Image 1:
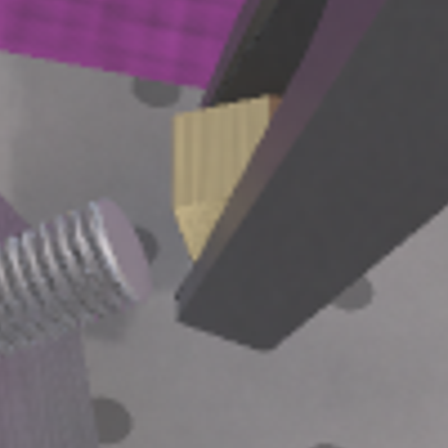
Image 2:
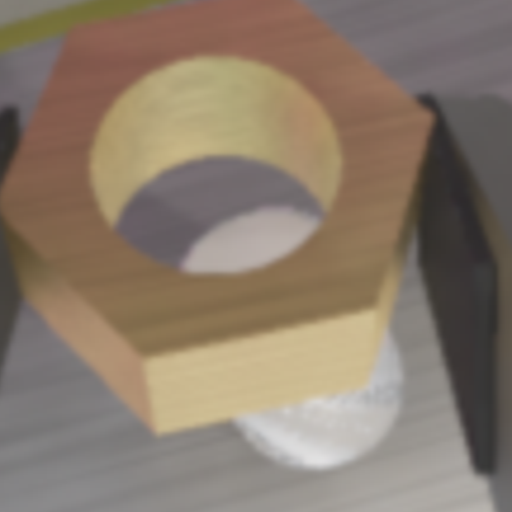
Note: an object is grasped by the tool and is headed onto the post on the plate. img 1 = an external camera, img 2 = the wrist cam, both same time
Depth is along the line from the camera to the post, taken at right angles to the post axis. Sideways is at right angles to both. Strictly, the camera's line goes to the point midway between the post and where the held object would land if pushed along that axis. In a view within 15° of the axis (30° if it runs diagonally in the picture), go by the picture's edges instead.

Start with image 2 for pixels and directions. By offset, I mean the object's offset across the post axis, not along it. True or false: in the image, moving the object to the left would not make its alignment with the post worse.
False
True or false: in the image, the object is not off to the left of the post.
False
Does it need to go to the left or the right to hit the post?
right
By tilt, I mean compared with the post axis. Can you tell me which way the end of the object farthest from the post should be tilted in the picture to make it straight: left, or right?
Left
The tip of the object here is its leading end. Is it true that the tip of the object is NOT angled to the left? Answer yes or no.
no
